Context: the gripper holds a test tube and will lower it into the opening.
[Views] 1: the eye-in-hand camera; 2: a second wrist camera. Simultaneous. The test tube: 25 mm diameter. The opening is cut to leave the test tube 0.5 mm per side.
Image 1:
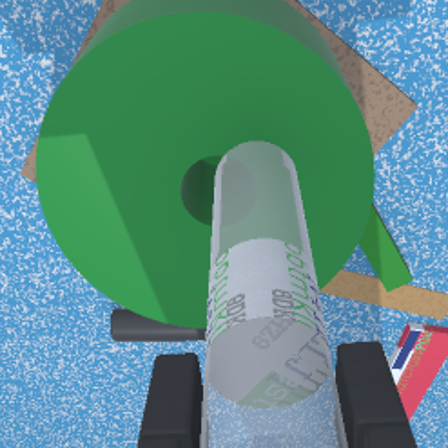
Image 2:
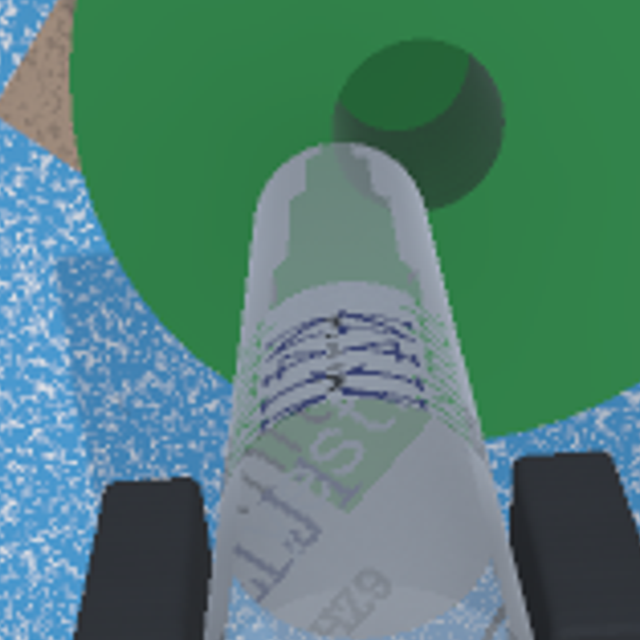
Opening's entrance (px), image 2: x=417, y=128
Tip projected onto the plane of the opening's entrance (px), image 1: x=254, y=161
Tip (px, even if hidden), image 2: x=339, y=226

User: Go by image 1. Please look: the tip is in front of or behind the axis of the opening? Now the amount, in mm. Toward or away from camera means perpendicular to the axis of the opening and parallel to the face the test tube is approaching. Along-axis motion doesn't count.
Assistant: 10.8 mm in front

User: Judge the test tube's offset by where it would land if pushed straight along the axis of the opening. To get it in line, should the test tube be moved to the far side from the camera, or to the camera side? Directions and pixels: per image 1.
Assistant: To the far side from the camera, 10.8 mm.
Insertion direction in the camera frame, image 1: [0.00, -0.68, 0.74]
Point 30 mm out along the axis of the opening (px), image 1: x=217, y=238
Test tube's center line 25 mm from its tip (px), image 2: x=343, y=288
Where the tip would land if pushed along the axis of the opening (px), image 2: x=338, y=199
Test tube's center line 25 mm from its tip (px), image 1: x=258, y=219
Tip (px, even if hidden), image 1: x=255, y=179
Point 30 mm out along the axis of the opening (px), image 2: x=434, y=186

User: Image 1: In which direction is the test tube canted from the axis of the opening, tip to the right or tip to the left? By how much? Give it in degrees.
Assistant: 0.0°

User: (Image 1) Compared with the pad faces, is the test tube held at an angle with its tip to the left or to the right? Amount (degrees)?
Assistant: 0.0°
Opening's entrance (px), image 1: x=218, y=192
